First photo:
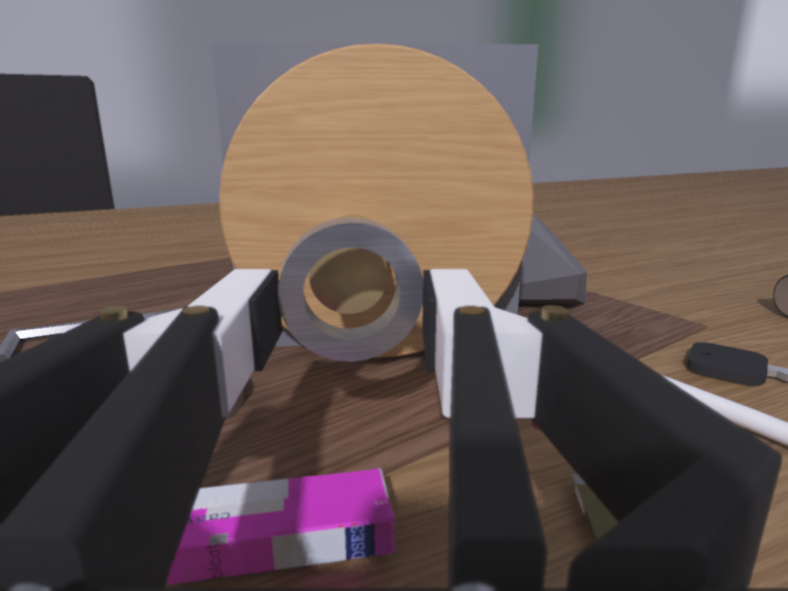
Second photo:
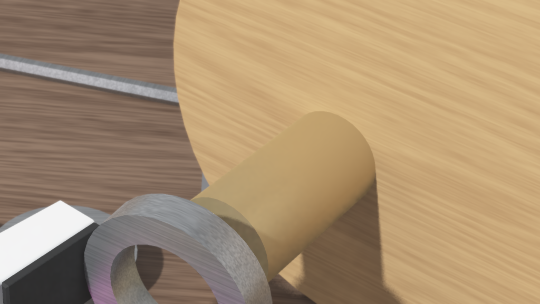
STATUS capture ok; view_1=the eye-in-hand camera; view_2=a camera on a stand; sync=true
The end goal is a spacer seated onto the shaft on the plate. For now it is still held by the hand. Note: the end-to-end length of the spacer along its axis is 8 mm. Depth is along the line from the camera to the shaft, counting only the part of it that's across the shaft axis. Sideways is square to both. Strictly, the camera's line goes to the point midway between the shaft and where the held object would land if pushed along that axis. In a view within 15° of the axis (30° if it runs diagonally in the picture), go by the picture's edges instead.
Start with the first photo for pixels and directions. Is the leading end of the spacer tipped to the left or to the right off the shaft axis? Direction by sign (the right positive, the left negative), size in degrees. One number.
-6.1

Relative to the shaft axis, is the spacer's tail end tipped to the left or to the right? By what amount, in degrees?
6.1° right

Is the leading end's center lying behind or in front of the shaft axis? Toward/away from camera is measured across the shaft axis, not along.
in front

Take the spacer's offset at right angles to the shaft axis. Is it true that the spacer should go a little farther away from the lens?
Yes

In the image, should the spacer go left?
Yes

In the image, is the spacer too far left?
No
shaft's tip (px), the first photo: (348, 277)
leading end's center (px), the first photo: (350, 285)
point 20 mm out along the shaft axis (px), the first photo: (344, 299)
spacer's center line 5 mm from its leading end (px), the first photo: (351, 291)
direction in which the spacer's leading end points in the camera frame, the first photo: [-0.14, -0.32, 0.94]
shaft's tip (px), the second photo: (221, 247)
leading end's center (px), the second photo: (188, 276)
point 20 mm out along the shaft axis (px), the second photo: (156, 301)
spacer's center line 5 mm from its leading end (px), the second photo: (173, 291)
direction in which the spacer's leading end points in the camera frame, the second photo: [0.48, -0.48, 0.74]
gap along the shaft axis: 12.2 mm
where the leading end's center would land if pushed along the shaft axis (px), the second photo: (226, 244)
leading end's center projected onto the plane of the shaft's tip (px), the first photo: (352, 272)
